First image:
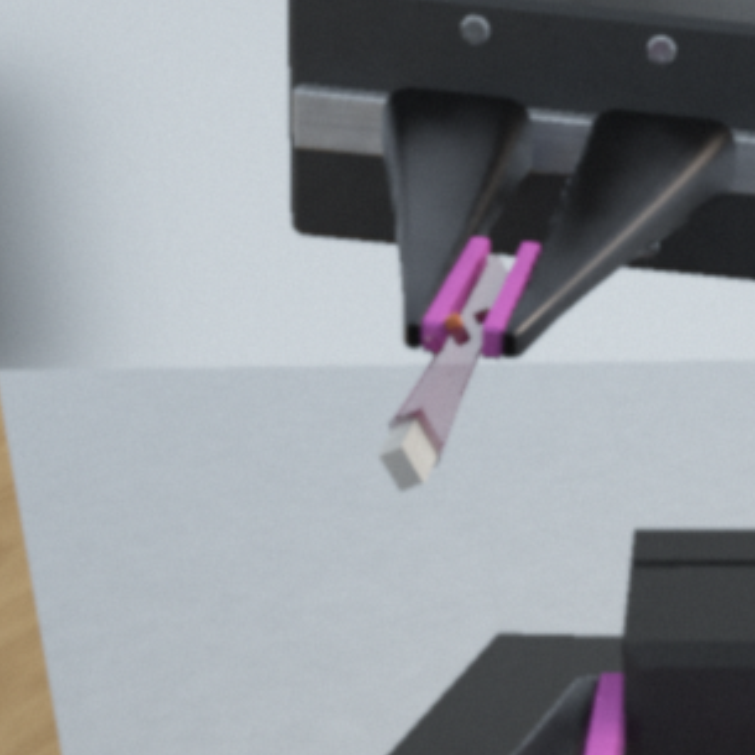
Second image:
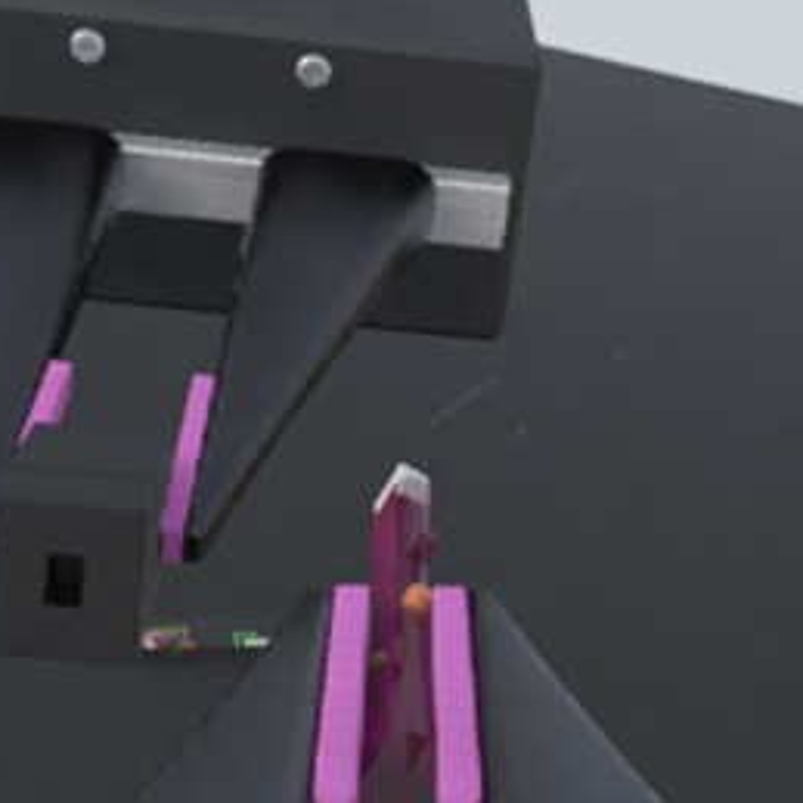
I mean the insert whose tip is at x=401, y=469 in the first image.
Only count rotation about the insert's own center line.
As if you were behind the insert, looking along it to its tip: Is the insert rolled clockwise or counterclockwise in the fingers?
Clockwise
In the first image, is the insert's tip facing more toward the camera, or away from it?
Toward
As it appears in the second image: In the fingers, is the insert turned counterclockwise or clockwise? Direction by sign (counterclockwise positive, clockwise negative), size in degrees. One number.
-30.1
